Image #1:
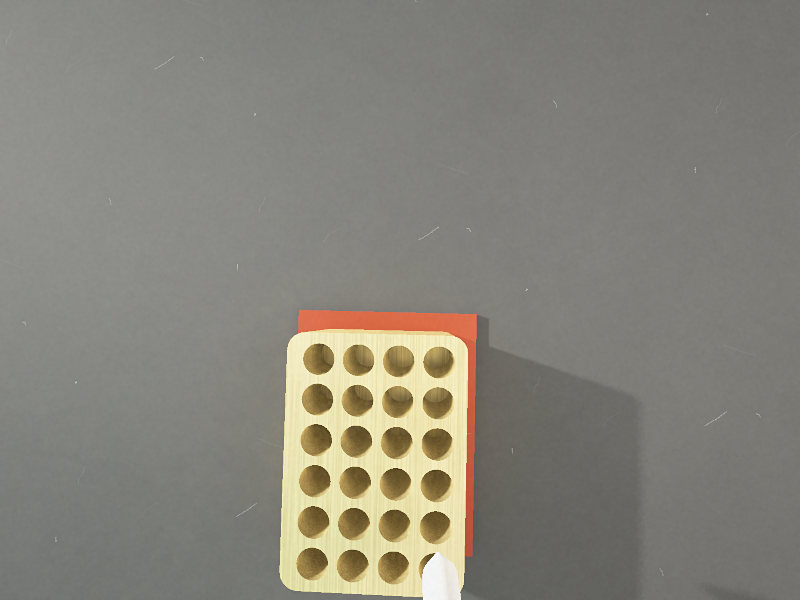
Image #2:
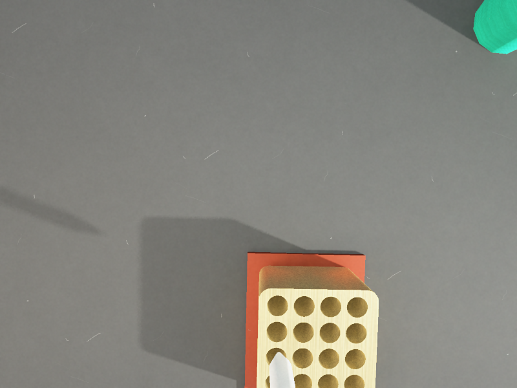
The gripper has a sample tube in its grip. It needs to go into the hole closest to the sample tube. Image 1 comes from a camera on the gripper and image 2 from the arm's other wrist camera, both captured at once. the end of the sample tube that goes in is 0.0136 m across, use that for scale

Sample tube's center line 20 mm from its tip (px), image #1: (441, 589)
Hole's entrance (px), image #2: (276, 332)
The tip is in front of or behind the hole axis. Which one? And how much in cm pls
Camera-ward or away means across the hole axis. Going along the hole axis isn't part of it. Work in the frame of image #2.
Behind, 0.1 cm
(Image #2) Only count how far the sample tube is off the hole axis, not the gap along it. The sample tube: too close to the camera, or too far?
Too far
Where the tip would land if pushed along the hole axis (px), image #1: (436, 525)
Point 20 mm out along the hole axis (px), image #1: (437, 552)
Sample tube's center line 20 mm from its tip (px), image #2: (281, 377)
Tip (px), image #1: (438, 556)
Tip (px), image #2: (278, 354)
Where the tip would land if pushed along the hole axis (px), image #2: (276, 333)
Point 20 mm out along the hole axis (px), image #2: (278, 349)
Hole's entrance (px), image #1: (435, 527)
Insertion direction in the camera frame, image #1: [0.03, 0.04, 1.00]
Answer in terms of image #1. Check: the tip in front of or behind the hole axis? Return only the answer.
In front
